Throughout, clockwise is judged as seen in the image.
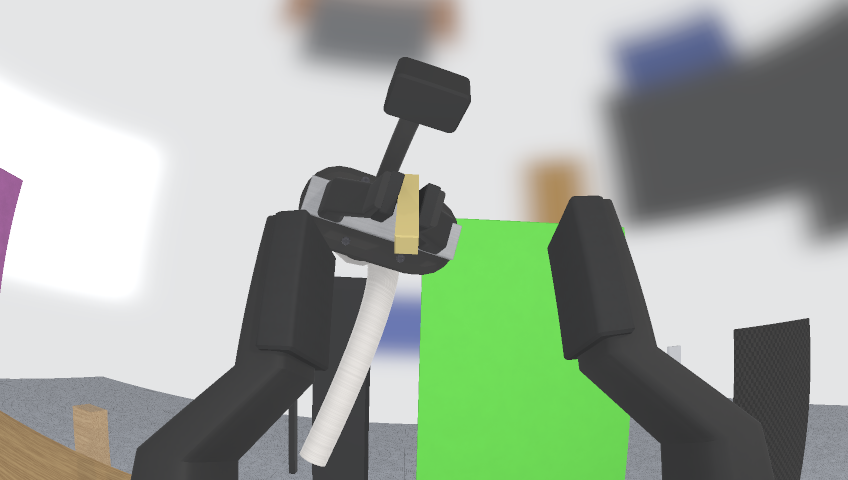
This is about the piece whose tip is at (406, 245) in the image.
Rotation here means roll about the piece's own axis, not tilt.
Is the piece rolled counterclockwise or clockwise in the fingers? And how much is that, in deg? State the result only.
counterclockwise, 19.7°

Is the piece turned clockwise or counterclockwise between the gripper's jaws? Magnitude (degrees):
counterclockwise, 19.7°
